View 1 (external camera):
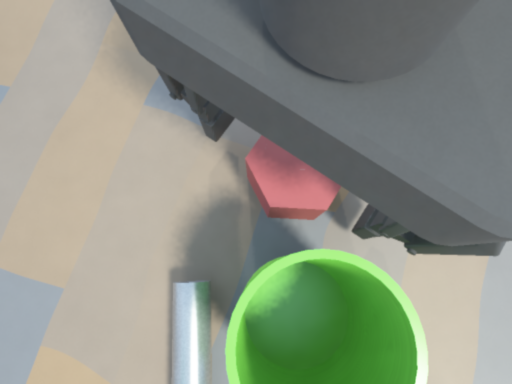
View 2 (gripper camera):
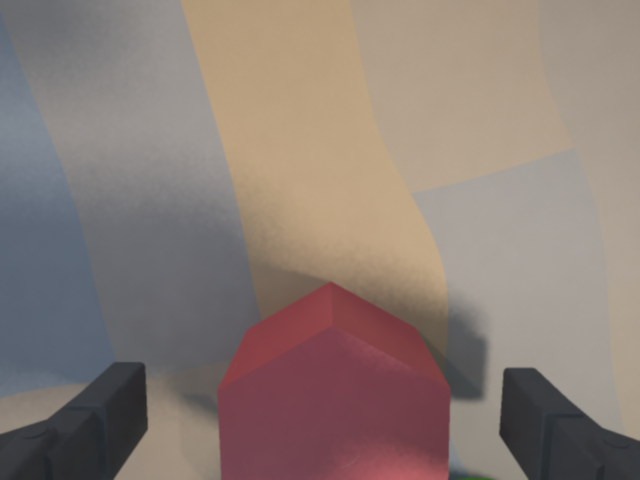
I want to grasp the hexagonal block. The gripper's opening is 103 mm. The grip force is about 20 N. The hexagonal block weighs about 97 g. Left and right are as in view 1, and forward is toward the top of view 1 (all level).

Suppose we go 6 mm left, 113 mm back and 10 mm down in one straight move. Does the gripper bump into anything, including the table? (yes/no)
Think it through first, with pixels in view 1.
Path of the gripper's tip: (290, 172) to (283, 356)
Height above the table: 16 mm to 6 mm
After 34 mm, a finger hits the mug at (413, 310).
Answer: yes
